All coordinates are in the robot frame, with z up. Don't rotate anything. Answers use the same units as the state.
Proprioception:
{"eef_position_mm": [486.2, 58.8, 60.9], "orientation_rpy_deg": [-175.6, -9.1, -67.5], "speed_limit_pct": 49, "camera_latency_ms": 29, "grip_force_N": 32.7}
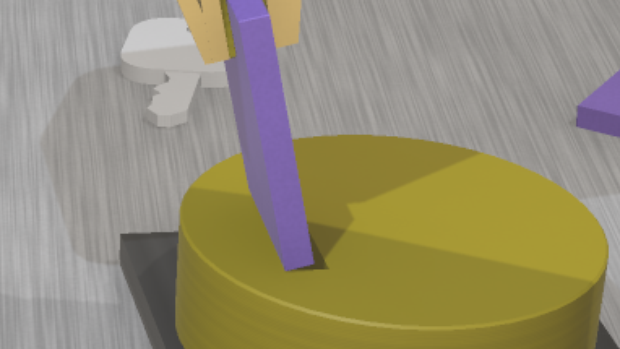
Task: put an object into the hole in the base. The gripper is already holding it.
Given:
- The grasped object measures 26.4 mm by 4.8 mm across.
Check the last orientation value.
[-175.6, -9.1, -67.5]

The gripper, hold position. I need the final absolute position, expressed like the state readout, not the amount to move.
[486.2, 58.8, 60.9]
